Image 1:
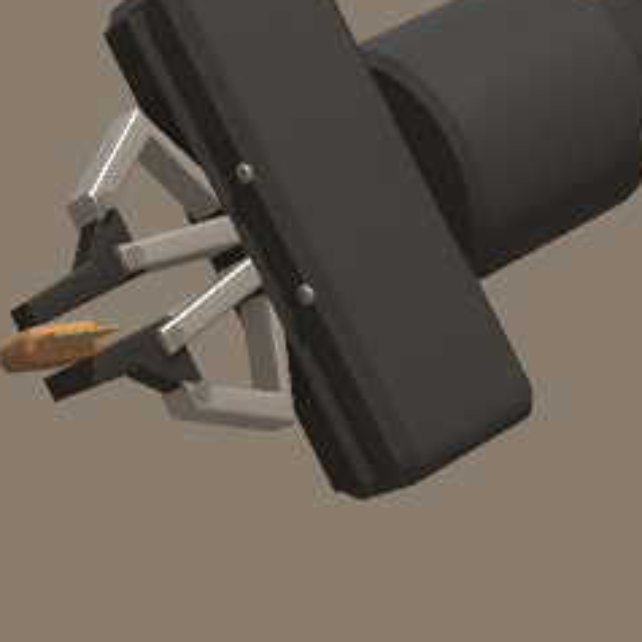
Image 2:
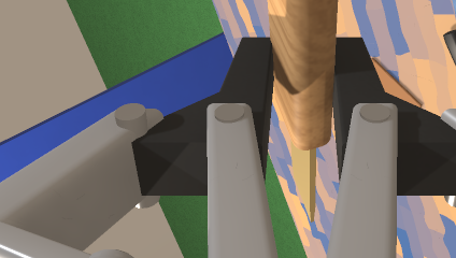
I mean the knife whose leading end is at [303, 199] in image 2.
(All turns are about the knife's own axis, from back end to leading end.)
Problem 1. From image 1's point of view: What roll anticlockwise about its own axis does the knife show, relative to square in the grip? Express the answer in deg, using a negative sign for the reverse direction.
-19
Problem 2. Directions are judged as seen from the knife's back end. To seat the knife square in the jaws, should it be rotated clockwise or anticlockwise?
Clockwise
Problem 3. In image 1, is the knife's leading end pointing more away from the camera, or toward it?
Toward
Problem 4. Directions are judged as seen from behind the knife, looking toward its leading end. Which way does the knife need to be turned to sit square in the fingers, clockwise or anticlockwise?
Clockwise
